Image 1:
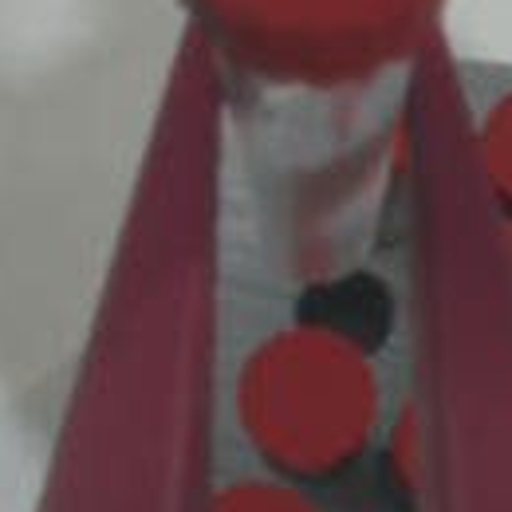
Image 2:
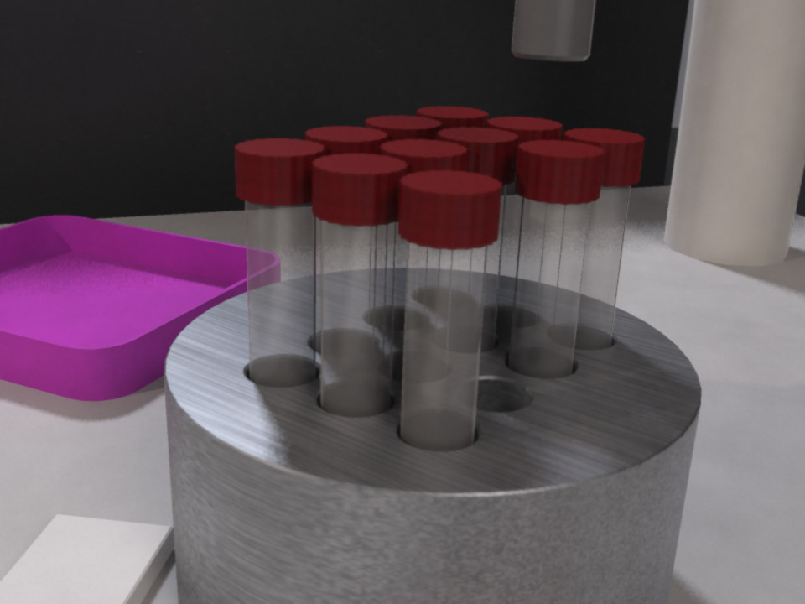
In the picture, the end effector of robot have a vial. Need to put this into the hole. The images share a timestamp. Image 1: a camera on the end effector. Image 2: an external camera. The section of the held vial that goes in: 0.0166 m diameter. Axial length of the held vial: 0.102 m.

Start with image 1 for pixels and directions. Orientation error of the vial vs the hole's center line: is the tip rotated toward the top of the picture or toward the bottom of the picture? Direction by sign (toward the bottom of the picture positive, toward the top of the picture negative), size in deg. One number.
-2.1
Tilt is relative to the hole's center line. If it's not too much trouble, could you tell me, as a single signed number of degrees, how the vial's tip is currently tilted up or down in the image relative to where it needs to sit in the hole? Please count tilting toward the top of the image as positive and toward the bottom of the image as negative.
+2.1°
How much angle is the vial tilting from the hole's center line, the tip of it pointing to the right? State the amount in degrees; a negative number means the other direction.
-0.1
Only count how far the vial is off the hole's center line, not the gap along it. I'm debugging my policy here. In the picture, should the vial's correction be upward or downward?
Upward
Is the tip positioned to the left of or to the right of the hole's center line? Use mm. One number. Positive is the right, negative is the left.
-6.1
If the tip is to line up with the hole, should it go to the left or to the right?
right
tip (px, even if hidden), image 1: (313, 224)
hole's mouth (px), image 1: (345, 314)
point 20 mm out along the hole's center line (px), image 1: (348, 293)
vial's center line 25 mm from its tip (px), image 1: (313, 178)
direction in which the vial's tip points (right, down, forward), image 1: [-0.01, 0.42, 0.91]
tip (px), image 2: (549, 57)
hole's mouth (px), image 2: (493, 393)
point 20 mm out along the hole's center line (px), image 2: (499, 317)
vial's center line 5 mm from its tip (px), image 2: (552, 33)
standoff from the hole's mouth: 79.7 mm
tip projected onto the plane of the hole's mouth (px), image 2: (520, 393)
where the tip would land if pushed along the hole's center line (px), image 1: (313, 328)
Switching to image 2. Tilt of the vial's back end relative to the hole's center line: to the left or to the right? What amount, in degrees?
0.4° right
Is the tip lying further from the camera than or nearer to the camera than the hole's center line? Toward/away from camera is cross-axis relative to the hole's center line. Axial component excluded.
further
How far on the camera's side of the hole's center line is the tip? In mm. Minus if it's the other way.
-1.5
